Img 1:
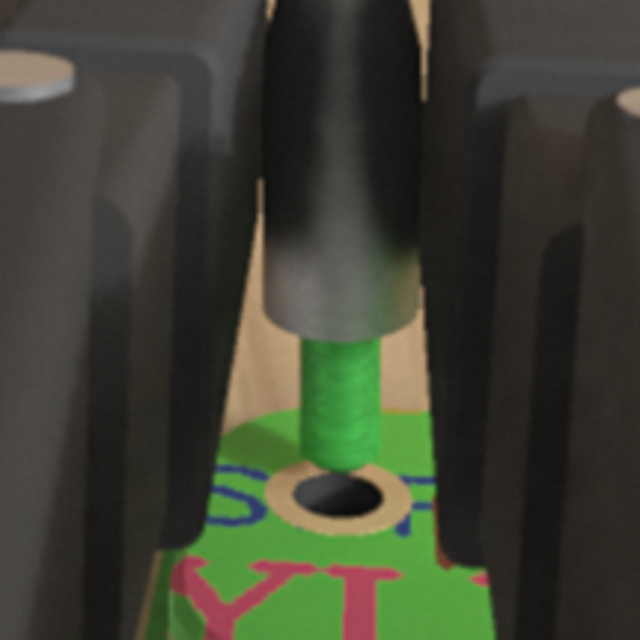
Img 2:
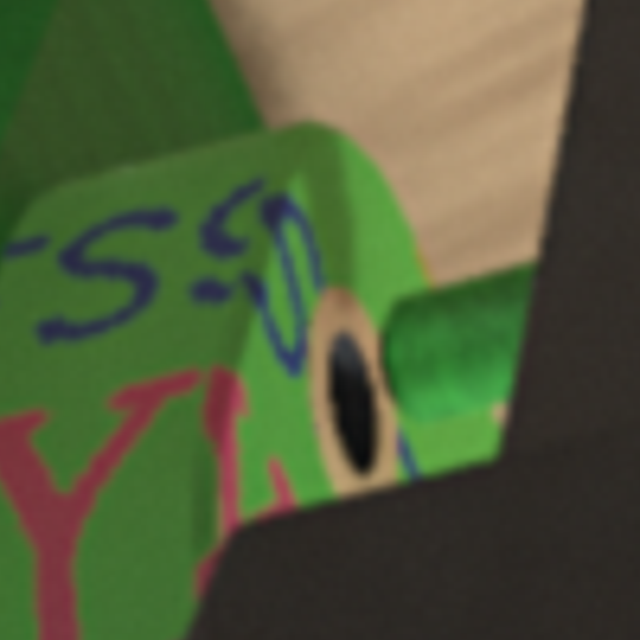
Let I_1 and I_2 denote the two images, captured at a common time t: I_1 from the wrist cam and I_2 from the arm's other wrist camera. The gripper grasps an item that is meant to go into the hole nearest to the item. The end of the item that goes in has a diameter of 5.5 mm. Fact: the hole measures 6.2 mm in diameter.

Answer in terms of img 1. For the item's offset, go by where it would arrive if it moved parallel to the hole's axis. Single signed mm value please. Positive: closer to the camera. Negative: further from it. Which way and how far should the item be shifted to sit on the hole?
2
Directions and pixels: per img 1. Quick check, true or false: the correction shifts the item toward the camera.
True
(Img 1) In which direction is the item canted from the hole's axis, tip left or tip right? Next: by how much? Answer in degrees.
right, 2 degrees
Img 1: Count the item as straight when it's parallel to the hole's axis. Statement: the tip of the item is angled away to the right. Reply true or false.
true
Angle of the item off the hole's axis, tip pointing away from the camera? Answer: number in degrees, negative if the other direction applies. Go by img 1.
+2
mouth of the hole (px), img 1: (338, 495)
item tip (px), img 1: (339, 458)
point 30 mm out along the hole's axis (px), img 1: (361, 59)
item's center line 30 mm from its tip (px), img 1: (342, 29)
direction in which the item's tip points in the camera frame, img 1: [0.00, 0.98, 0.19]
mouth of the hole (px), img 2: (353, 403)
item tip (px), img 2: (395, 365)
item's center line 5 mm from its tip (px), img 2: (499, 336)
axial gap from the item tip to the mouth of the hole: 2 mm
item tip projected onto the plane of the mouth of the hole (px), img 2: (359, 374)
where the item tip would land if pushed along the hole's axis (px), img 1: (338, 482)
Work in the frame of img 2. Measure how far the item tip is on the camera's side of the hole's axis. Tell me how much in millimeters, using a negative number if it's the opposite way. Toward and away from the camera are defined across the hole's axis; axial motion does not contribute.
-1
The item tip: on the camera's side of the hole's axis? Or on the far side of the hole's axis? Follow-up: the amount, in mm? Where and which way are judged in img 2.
far side, 1 mm
